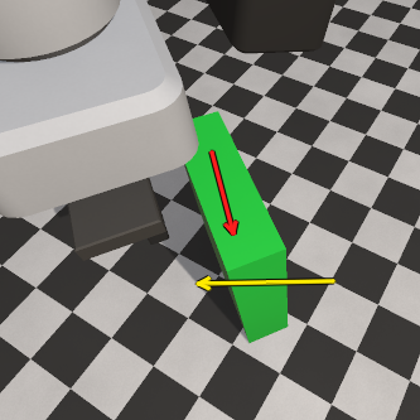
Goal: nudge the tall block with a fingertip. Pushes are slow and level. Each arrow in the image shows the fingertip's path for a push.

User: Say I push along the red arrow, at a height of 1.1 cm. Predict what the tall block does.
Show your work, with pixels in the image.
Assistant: The push goes from (211, 152) to (233, 233).
In the image, it goes mostly down.
The center of mass is at (234, 235). Projected to the push's height, it's at (241, 264).
The push's line passes through the center of mass.
Pushing down, through the center of mass, slides it with almost no turn.
Answer: It slides along with almost no turn.
